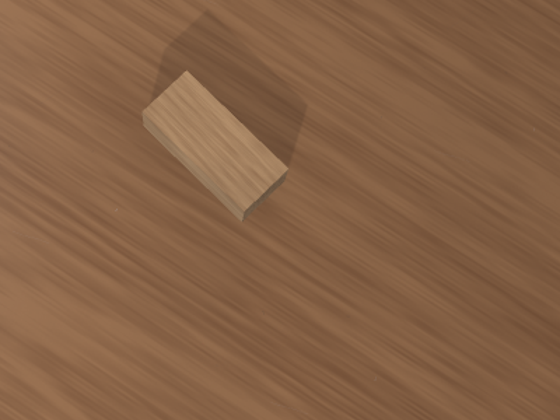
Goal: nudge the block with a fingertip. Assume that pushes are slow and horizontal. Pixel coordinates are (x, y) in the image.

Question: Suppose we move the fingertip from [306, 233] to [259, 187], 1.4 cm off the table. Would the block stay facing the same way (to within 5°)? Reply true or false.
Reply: true
